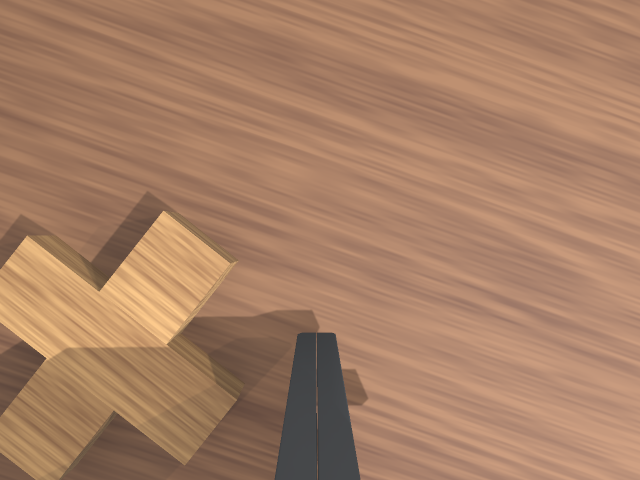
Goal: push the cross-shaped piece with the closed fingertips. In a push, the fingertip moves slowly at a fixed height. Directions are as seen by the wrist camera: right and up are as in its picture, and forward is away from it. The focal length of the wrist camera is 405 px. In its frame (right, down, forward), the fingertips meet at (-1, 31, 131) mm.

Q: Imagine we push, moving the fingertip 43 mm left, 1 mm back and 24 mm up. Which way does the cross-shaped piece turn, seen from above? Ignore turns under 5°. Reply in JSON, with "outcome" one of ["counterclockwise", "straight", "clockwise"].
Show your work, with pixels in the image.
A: The push goes from (316, 336) to (183, 262).
In the image, it goes mostly left.
The center of mass is at (117, 345).
The push's line passes above the center of mass.
Pushing left, above the center of mass, turns it counterclockwise.
Answer: {"outcome": "counterclockwise"}
